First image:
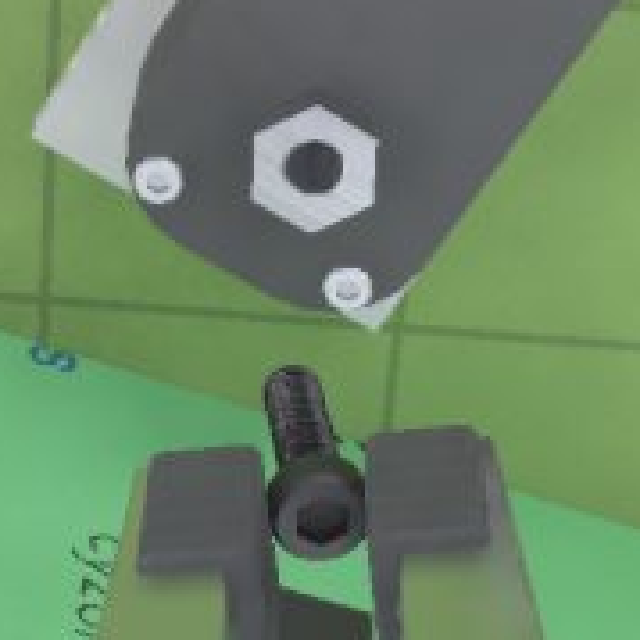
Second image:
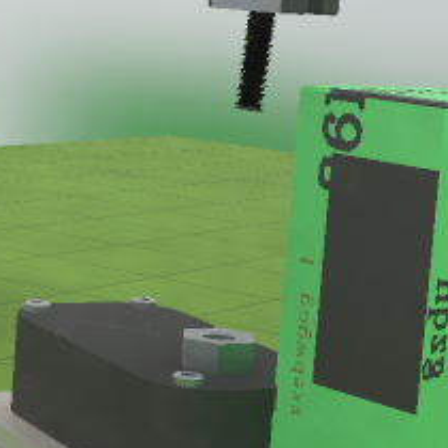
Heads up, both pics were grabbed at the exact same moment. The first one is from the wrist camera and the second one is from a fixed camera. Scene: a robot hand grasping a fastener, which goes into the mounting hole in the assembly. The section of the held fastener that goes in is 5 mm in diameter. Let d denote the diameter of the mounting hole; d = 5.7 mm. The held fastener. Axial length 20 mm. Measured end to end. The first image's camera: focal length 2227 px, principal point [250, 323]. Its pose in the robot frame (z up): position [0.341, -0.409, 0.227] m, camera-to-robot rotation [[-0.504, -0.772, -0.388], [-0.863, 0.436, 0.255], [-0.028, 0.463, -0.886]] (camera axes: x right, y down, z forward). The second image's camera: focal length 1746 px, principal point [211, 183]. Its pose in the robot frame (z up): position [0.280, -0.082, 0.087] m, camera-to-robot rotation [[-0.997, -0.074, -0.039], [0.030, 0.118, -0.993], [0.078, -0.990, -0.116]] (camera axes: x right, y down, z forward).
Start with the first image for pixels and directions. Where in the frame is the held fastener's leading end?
[291, 389]
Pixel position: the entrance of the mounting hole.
[314, 170]
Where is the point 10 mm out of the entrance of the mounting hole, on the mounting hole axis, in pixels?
[313, 213]
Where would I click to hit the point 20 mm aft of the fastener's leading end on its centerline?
[322, 521]
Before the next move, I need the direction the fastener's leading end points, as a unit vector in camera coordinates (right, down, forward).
[-0.10, -0.46, 0.88]
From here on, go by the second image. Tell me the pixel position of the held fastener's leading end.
[248, 109]
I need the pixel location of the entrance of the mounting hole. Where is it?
[219, 335]
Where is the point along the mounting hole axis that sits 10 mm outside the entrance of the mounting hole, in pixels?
[223, 276]
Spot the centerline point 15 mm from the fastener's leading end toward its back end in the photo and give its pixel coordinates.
[261, 17]
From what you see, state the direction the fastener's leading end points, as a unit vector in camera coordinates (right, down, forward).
[-0.14, 0.99, 0.01]
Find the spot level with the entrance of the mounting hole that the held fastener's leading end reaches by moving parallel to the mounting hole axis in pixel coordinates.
[230, 340]
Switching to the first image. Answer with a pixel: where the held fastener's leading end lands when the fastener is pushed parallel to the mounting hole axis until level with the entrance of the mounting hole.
[296, 198]
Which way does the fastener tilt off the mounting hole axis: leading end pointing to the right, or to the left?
Left
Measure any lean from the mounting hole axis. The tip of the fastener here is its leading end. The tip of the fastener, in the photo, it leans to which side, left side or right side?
left
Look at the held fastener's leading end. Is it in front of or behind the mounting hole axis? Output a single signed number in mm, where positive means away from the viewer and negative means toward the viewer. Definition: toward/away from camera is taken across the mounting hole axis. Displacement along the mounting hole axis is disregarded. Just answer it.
3.0
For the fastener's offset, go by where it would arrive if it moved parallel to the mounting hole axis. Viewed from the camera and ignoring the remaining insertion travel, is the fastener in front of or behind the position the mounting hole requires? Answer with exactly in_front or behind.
behind
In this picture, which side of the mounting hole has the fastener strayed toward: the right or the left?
It has strayed toward the left.
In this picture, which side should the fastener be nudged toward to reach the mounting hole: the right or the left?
It should be nudged toward the right.
